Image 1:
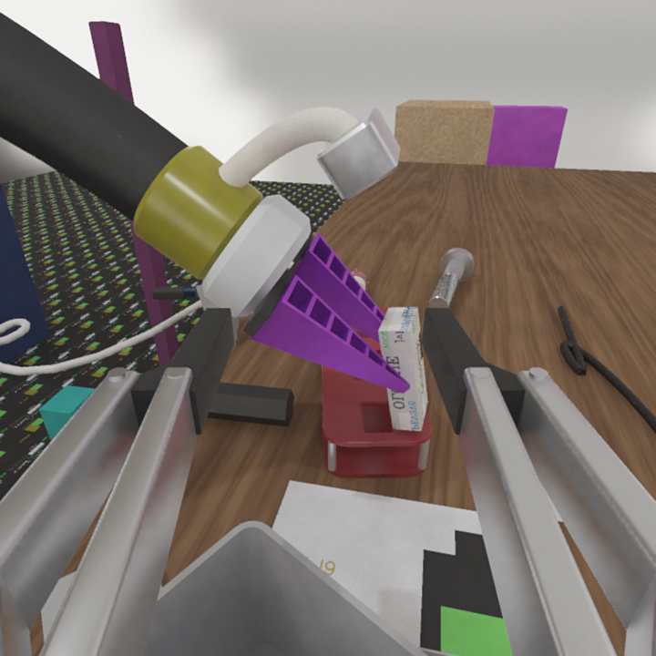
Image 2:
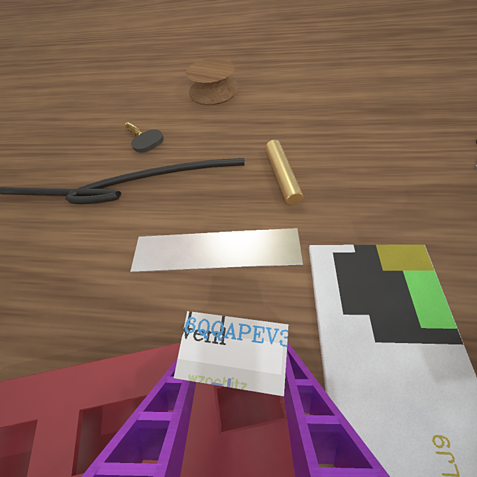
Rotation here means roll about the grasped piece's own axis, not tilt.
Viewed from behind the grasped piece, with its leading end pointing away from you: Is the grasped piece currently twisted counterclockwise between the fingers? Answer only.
no

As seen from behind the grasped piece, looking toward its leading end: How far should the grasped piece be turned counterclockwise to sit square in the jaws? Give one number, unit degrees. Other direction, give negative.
7
